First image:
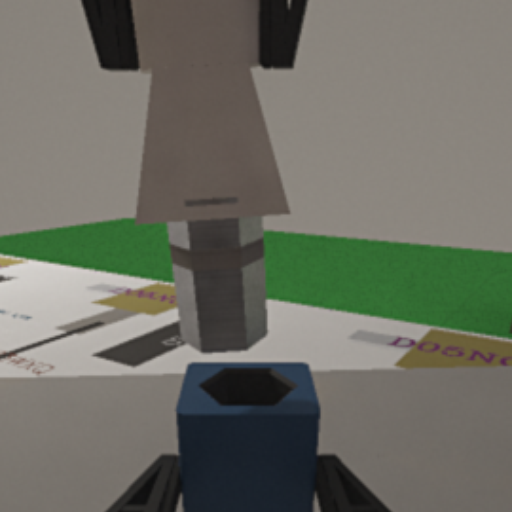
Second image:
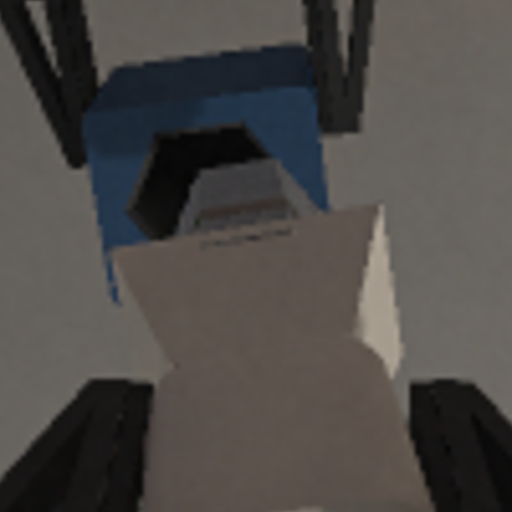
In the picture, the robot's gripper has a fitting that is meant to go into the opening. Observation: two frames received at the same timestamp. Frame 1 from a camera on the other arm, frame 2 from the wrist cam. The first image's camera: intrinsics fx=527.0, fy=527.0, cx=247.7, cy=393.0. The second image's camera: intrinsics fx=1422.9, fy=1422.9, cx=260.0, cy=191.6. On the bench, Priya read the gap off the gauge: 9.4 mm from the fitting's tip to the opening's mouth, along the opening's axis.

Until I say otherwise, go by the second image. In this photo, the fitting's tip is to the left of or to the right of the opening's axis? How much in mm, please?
4.4 mm right

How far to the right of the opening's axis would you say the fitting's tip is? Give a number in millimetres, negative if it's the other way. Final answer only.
4.4

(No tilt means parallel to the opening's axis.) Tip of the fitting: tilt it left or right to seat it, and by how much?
Right by 3°

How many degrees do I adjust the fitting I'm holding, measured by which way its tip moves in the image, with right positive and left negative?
3°
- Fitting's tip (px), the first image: (224, 339)
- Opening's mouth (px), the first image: (248, 385)
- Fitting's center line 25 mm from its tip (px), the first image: (212, 198)
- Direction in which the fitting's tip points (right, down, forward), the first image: [0.06, 0.89, 0.44]
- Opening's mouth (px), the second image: (210, 199)
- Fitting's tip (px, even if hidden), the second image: (248, 225)
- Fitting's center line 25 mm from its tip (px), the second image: (259, 311)
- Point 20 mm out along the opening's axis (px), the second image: (201, 259)
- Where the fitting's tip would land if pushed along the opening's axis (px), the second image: (250, 199)
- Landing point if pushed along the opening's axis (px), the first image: (225, 384)
